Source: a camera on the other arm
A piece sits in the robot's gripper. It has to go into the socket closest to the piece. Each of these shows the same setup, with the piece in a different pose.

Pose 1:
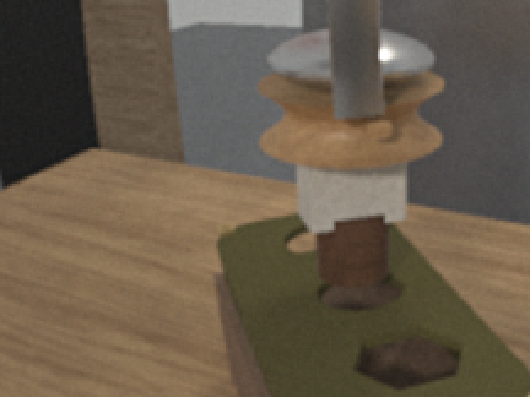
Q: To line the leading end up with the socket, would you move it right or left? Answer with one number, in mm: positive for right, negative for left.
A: 2
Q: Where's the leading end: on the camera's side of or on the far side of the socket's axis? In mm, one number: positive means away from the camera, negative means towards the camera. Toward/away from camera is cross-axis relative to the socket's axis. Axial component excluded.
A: 3
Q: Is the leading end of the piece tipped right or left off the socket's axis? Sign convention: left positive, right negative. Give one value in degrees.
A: 3
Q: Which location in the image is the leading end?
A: (353, 271)

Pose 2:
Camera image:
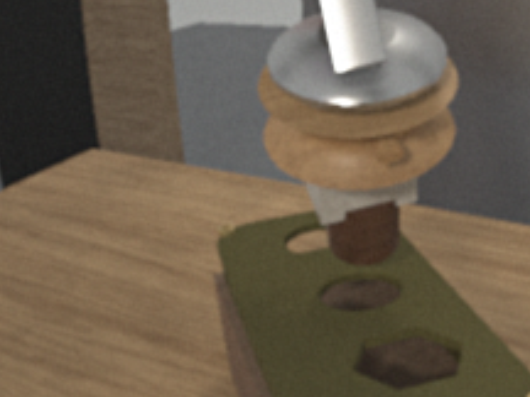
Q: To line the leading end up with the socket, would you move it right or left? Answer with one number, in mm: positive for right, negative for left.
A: -2
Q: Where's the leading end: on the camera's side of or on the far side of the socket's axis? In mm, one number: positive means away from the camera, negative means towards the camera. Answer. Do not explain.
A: 7
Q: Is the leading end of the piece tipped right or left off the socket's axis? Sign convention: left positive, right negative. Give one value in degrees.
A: 1
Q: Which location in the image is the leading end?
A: (364, 241)

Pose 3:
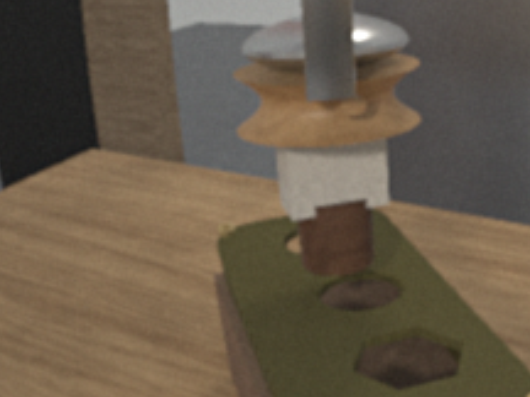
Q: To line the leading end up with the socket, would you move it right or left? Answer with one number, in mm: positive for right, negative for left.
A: 6
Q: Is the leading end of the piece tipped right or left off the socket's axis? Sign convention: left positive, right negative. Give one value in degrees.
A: 0
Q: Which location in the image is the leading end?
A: (338, 261)

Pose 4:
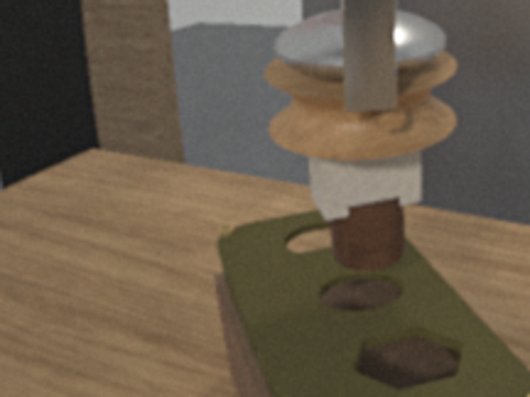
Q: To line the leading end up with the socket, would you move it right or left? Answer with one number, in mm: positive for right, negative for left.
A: -3
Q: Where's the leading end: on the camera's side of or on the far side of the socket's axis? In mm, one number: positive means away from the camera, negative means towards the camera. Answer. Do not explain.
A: 2
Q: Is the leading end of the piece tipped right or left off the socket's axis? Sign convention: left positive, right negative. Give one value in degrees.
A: 0
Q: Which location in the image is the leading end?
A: (368, 252)

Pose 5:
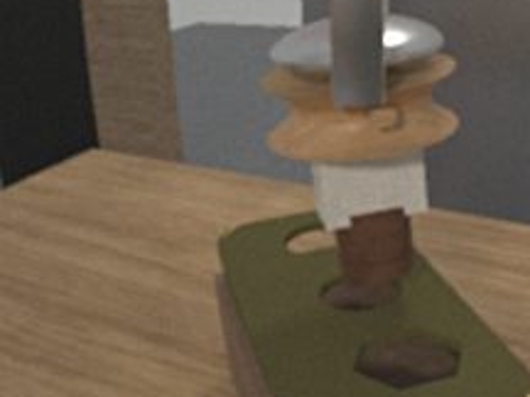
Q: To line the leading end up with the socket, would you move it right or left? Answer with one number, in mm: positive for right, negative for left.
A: -6
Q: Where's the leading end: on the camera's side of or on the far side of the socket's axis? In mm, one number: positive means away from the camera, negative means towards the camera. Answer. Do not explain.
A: -8
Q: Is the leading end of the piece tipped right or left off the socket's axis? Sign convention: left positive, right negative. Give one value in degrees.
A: -2
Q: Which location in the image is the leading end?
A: (377, 267)
